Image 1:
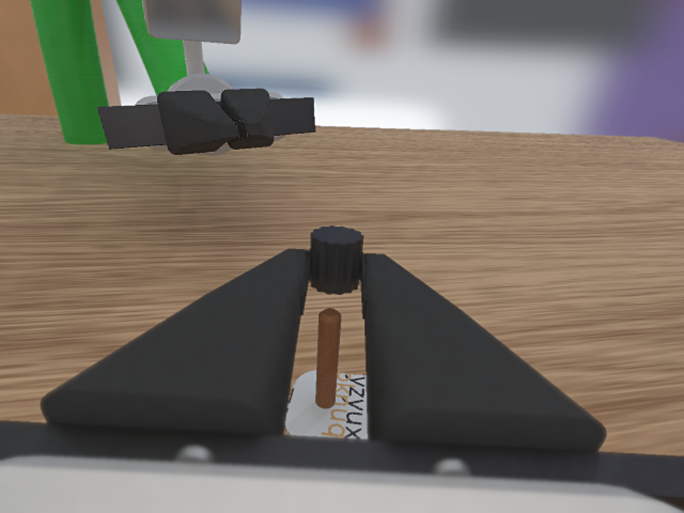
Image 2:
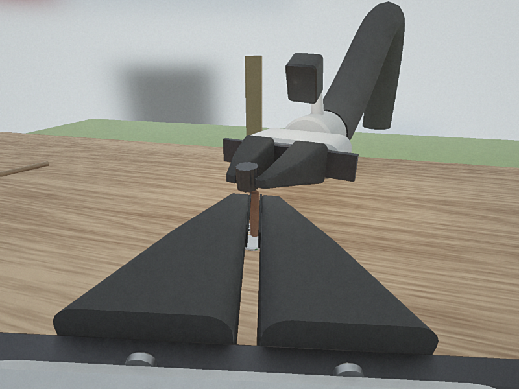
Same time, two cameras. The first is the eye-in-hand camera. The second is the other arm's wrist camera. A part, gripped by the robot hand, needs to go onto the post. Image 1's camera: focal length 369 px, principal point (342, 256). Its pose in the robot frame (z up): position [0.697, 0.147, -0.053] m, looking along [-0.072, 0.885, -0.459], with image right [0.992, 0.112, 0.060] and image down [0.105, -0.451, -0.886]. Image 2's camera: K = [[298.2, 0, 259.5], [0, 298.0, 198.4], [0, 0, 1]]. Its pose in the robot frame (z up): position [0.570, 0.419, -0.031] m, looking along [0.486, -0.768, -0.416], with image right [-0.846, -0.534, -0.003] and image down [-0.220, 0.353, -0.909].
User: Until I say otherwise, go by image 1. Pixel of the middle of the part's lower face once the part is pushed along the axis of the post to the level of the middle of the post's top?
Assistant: (333, 297)
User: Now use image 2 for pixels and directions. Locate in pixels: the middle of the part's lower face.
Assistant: (248, 187)
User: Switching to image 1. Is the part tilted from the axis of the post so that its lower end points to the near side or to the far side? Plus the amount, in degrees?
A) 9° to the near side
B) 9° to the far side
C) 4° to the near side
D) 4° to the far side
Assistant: C
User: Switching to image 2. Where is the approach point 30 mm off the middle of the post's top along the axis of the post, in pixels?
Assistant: (253, 152)
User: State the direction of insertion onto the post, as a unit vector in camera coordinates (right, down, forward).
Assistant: [0.00, 0.91, 0.42]
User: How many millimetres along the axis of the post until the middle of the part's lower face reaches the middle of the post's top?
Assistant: 5.6 mm
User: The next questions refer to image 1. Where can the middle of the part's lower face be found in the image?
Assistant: (334, 282)
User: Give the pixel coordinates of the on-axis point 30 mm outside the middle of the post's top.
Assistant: (335, 223)
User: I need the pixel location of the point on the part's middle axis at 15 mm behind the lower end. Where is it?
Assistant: (336, 240)
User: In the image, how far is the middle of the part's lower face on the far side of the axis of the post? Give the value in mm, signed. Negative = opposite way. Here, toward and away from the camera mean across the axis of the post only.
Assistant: 8.5
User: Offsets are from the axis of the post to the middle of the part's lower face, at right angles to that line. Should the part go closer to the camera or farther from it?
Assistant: Closer
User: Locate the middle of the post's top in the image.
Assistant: (330, 312)
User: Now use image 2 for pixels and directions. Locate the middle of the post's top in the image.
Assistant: (254, 190)
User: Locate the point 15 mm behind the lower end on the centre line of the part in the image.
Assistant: (246, 168)
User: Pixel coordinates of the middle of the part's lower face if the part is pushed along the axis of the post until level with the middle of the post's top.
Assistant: (248, 194)
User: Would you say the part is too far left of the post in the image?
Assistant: Yes
